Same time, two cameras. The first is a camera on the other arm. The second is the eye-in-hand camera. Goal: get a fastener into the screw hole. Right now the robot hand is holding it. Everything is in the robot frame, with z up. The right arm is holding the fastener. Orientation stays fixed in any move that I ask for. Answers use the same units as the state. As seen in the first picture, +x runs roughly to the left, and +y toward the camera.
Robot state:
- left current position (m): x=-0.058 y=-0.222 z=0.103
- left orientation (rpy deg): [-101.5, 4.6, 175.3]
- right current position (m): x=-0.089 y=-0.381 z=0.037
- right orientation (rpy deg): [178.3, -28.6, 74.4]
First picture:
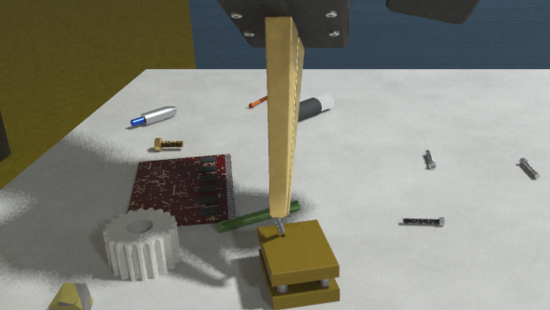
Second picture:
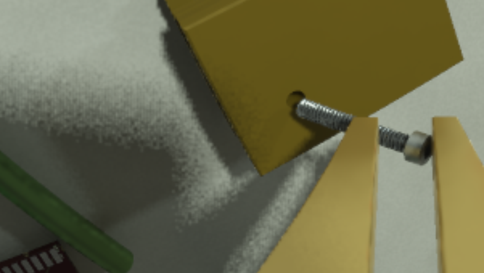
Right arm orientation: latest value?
[178.3, -28.6, 74.4]
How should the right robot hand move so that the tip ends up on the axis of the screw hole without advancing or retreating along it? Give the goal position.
x=-0.089 y=-0.381 z=0.037
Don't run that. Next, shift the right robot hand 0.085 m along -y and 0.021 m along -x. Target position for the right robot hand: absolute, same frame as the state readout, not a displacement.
x=-0.110 y=-0.466 z=0.037
